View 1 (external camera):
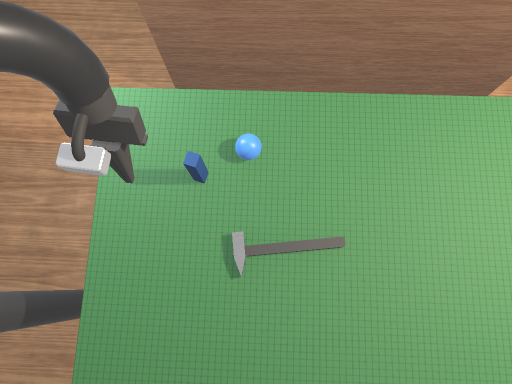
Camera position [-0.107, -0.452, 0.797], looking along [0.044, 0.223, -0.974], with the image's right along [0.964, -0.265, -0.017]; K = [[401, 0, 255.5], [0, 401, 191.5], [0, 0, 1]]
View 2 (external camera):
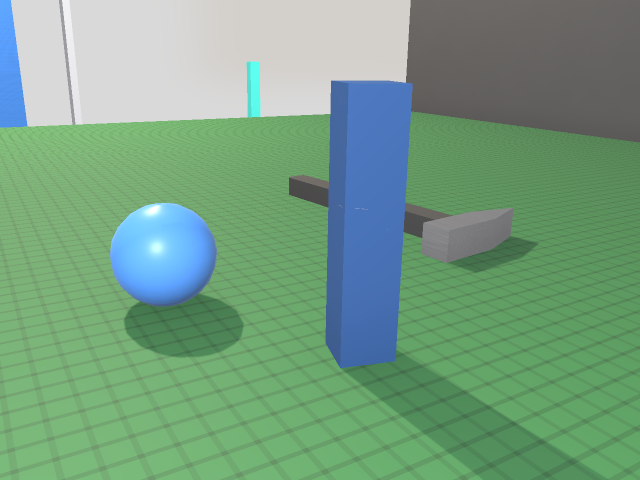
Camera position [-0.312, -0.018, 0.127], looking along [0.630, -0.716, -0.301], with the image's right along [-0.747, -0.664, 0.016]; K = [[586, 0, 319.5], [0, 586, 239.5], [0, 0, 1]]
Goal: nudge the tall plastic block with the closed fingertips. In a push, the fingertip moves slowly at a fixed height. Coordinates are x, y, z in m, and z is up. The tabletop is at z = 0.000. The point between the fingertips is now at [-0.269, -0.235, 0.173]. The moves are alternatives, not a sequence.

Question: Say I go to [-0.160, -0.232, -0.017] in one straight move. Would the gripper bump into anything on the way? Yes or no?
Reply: Yes

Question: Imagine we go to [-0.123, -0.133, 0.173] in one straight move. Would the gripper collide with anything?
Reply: No.
